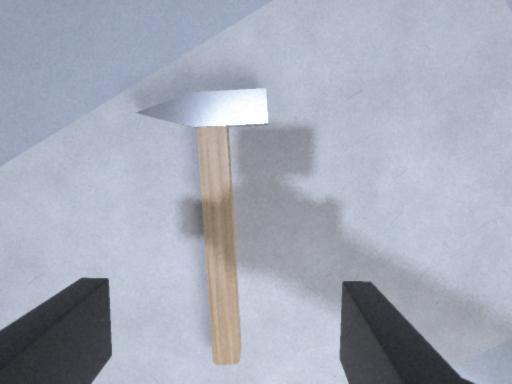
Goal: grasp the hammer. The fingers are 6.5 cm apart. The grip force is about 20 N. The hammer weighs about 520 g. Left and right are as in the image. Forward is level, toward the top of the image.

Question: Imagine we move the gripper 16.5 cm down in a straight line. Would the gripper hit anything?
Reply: No.
